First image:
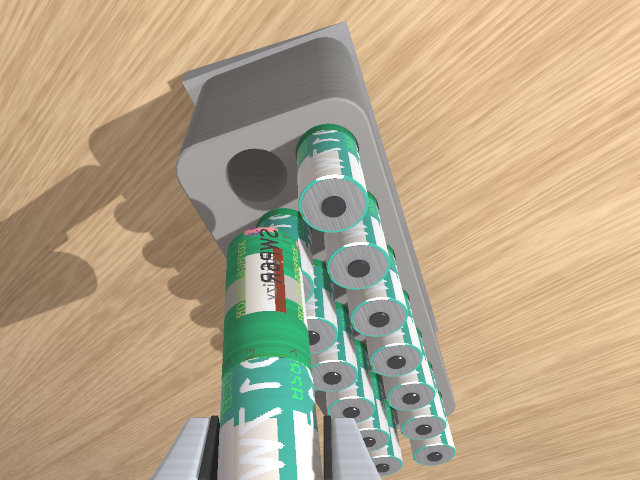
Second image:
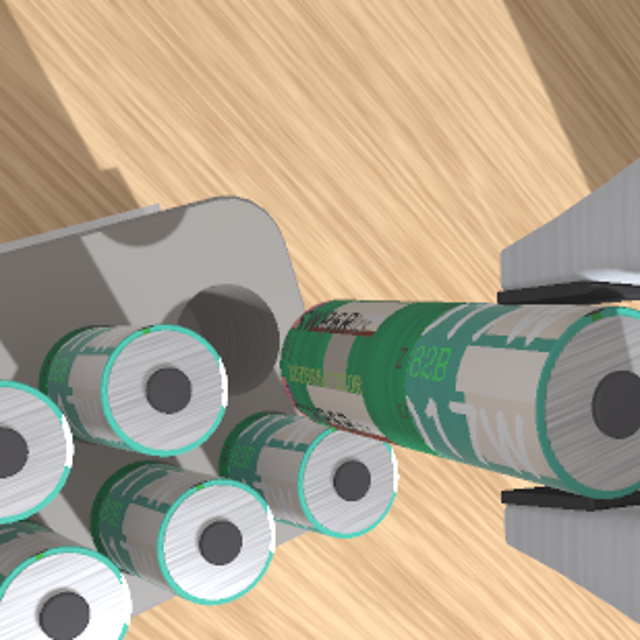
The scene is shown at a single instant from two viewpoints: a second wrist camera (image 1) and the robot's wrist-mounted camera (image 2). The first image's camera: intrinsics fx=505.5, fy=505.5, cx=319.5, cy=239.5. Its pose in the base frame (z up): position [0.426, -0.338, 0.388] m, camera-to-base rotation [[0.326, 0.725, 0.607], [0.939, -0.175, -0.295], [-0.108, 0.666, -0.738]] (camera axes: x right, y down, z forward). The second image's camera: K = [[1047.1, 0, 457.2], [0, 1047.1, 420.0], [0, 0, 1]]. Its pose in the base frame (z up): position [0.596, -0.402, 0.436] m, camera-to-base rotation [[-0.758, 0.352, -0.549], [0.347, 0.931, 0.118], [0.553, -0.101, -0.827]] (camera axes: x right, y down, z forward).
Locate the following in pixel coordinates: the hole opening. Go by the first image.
(256, 176)
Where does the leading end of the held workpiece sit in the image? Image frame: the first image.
(263, 252)
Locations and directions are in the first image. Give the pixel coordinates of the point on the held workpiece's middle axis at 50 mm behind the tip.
(268, 415)
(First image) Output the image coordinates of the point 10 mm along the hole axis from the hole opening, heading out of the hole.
(255, 191)
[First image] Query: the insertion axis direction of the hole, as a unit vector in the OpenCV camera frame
[-0.05, -0.63, 0.78]
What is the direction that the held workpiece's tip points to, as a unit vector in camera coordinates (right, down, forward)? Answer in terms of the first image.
[-0.10, -0.70, 0.71]
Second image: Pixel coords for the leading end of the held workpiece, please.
(339, 363)
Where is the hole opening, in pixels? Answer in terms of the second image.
(229, 340)
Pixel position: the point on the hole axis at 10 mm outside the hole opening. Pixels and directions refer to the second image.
(251, 339)
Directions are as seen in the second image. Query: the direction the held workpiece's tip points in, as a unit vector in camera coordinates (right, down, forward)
[-0.52, -0.11, 0.85]
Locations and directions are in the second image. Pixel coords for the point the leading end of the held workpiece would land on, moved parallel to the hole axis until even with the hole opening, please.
(229, 361)
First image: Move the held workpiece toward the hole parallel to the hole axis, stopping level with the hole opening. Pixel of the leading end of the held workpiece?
(268, 175)
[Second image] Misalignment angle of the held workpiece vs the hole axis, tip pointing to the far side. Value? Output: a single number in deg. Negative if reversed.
5.5
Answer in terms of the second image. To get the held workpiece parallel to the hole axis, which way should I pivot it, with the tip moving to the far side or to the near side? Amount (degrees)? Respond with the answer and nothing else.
Near side, 5.5°
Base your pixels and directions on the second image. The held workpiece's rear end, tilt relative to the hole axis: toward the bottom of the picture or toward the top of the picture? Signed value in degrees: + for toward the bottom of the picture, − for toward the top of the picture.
3.0
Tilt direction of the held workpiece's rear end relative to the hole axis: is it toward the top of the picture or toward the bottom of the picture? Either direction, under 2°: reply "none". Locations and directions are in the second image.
Down
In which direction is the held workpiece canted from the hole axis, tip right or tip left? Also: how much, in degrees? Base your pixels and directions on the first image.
Left, 3.8°
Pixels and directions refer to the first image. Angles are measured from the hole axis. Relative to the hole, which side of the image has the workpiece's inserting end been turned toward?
Left
